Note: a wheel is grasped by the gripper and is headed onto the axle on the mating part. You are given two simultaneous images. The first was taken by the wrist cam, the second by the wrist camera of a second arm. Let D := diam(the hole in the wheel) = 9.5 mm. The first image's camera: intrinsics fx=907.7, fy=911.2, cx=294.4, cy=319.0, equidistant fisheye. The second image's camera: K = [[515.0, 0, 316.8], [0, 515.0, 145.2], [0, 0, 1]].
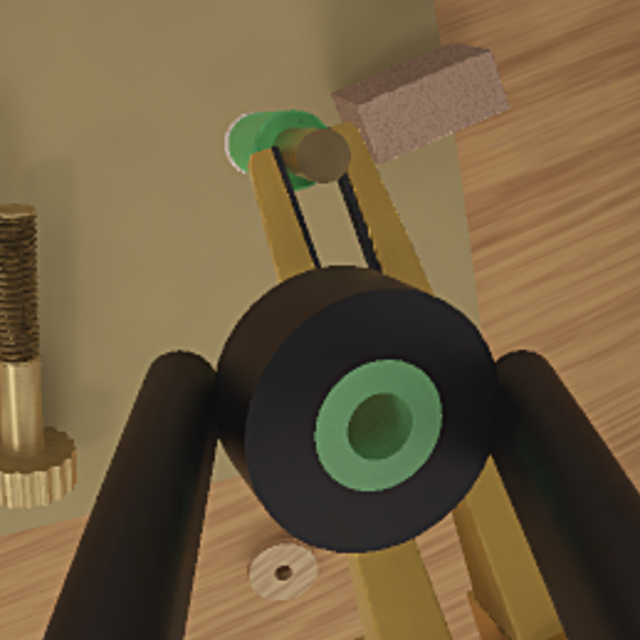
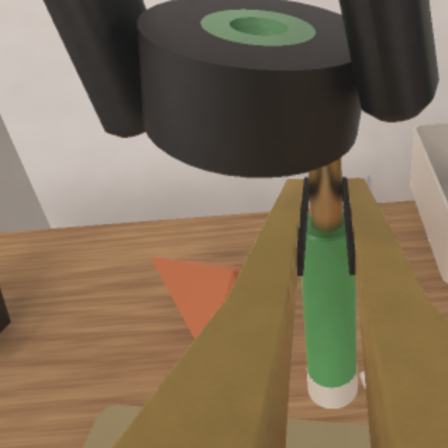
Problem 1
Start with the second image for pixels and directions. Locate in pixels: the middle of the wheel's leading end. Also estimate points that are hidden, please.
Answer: [253, 122]
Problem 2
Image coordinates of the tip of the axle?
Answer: [323, 124]
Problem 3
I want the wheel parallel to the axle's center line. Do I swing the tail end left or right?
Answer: Left
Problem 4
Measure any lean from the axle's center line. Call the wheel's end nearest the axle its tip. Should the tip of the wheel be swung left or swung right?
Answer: It should be swung right.
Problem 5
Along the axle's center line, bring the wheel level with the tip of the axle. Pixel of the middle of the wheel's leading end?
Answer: [260, 190]
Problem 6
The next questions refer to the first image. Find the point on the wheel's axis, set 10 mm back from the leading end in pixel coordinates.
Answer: [358, 408]
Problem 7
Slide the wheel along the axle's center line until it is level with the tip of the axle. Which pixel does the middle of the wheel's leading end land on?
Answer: [314, 363]
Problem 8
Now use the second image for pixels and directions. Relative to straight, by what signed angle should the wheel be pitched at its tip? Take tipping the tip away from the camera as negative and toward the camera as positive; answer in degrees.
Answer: +5°
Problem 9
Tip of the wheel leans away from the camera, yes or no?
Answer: Yes
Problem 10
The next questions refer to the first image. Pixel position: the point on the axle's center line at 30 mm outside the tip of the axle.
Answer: [369, 165]
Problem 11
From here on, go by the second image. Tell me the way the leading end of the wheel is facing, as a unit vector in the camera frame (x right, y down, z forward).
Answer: [-0.11, 0.86, 0.49]
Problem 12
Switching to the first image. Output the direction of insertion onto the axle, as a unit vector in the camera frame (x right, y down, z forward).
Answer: [-0.16, -0.21, 0.96]
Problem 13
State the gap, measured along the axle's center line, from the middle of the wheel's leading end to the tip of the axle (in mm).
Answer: 14
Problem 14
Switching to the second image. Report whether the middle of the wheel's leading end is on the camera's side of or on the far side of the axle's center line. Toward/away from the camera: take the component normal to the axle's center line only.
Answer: Camera's side
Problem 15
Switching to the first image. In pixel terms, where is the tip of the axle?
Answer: [323, 156]
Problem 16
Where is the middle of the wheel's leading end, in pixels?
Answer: [332, 387]
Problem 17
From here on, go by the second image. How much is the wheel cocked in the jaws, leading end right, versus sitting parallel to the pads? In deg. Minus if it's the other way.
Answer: -19
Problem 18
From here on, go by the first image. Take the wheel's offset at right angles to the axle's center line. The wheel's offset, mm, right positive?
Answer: -1 mm
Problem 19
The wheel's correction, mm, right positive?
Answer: 1 mm
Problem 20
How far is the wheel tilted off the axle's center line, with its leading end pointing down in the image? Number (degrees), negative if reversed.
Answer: -1
